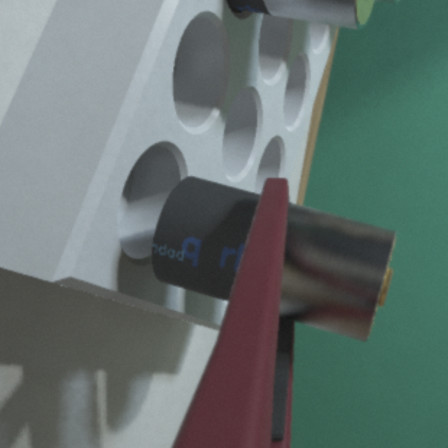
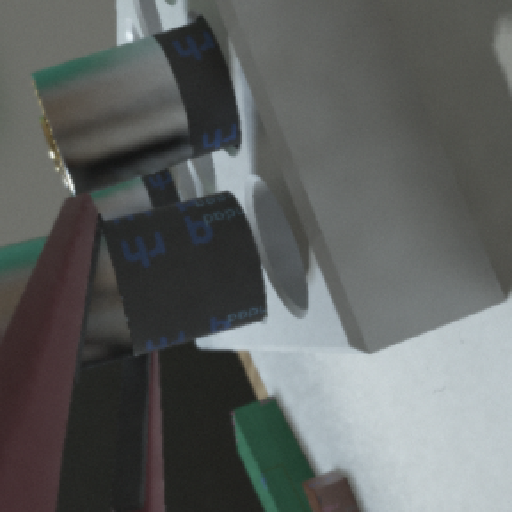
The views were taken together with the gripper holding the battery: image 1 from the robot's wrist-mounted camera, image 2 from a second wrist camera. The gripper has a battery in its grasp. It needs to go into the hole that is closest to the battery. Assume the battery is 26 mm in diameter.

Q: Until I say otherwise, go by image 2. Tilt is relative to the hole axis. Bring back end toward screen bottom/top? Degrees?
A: Toward screen bottom, 5°
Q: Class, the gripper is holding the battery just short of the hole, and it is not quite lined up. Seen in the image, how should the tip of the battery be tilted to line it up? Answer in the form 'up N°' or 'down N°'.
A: up 5°
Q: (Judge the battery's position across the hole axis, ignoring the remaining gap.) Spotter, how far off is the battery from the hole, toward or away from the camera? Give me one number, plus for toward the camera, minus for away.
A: +4.5 mm
